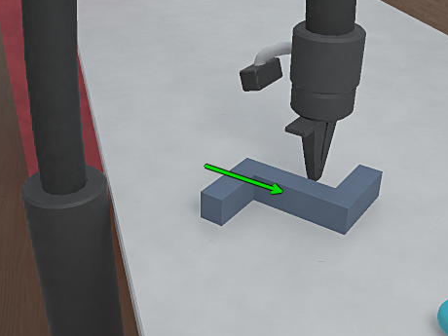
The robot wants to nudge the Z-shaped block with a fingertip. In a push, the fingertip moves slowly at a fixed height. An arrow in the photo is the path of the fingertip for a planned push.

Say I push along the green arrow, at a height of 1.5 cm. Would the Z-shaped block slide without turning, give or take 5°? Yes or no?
Yes
